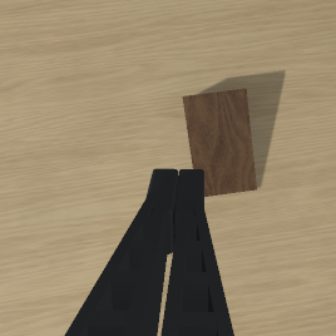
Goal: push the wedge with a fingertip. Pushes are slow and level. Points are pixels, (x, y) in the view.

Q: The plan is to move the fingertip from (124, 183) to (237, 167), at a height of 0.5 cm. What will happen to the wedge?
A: It slides, and turns counterclockwise by about 50° (seen from above).
